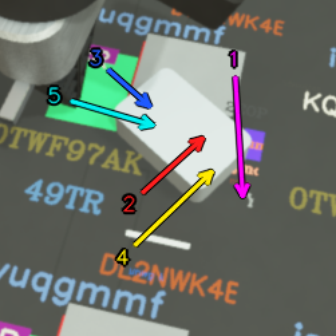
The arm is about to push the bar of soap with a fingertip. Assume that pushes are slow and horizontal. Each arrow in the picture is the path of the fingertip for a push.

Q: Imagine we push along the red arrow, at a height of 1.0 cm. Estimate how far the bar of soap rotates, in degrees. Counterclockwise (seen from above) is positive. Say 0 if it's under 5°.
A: 39
